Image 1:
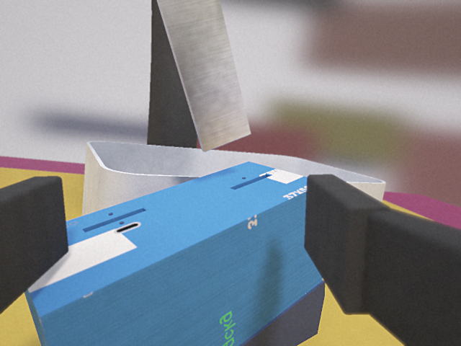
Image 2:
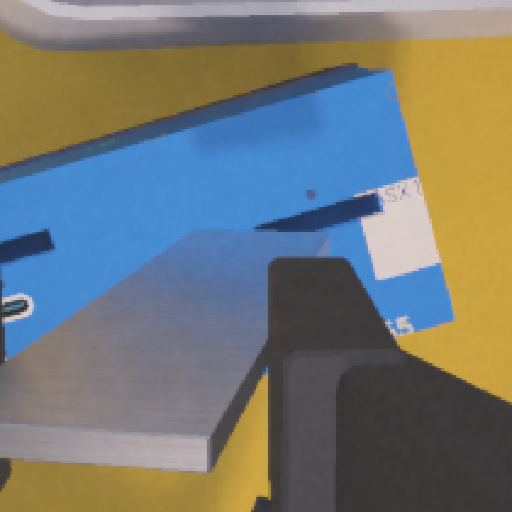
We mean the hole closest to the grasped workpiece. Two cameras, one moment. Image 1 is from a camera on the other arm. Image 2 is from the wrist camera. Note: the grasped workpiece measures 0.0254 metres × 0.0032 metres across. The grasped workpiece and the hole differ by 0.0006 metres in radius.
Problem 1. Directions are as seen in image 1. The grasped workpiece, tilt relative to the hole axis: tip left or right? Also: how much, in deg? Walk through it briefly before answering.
Tip at [226, 142]
50 mm back along its center line: [198, 33]
If it were straight, that would be at [219, 30]
The difference has a component of 20.9 px left
At about 2.32 px/mm, that's 20.9 / 2.32 = 9.0 mm
Its back end leans asin(9.0 / 50) = 10° that way, so its tip points right
Answer: 10° right
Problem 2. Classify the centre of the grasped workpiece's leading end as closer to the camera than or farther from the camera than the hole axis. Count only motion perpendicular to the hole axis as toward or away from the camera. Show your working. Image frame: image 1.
Tip at [226, 142], hole at [251, 180]
Gap along the axis ≈ 22.4 mm
Pushed straight in, it lands at [229, 185]
Its miss has a component of 3.5 px closer to the camera
Scale that way ≈ 0.7 px/mm
Offset = 3.5 / 0.7 = 5.0 mm
Answer: Closer
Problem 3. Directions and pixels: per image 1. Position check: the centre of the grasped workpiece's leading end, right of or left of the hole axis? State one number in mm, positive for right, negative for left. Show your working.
Tip at [226, 142], hole at [251, 180]
Gap along the axis ≈ 22.4 mm
Pushed straight in, it lands at [229, 185]
Its miss has a component of 21.6 px left
Scale that way ≈ 1.95 px/mm
Offset = 21.6 / 1.95 = 11.1 mm
Answer: -11.1
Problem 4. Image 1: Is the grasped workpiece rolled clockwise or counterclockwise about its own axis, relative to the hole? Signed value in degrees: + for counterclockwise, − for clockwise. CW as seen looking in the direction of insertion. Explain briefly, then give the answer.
Across its tip, its midline runs from [203, 151] to [249, 133]
Matched to the hole, that would run from [206, 153] to [245, 132]
So it's rolled about 16° clockwise
Answer: -16
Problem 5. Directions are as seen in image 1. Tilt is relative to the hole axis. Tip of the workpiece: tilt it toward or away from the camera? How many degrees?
Toward, 5°
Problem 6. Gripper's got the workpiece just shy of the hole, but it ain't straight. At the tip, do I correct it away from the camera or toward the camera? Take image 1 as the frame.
Toward
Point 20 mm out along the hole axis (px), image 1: [249, 143]
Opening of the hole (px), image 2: [317, 219]
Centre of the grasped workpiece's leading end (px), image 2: [262, 239]
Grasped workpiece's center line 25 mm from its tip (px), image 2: [235, 266]
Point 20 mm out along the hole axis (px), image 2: [326, 236]
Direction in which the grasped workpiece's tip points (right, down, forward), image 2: [0.16, -0.18, 0.97]
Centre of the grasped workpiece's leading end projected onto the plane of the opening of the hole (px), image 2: [259, 219]
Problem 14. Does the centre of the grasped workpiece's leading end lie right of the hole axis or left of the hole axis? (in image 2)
Left
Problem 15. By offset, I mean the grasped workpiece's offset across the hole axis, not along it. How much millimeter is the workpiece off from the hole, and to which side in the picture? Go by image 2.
12.2 mm to the left
